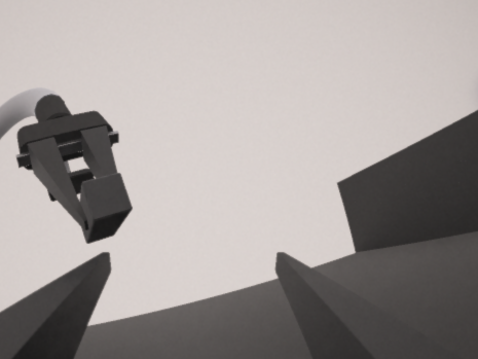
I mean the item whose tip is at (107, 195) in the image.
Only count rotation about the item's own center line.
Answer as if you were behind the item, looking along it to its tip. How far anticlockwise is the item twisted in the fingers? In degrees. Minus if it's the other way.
+1
